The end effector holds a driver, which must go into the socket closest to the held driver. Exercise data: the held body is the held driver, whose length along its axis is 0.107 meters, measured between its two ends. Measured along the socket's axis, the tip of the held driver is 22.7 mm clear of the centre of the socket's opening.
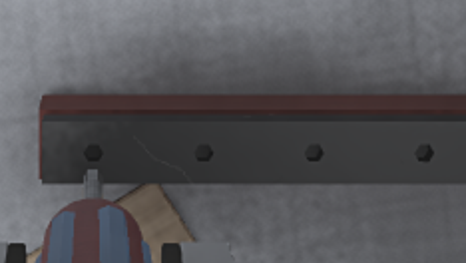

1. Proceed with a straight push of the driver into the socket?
Yes. It's lined up and straight, so slide it straight in.
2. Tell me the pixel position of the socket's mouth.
(93, 153)
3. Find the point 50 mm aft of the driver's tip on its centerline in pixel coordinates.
(93, 247)
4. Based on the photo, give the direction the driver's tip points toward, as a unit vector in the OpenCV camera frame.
[0.00, -0.18, 0.98]
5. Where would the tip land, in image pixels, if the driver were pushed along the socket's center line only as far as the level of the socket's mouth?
(93, 153)
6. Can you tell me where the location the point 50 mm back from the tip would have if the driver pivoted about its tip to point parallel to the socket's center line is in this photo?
(92, 247)
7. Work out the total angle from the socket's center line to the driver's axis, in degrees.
0°
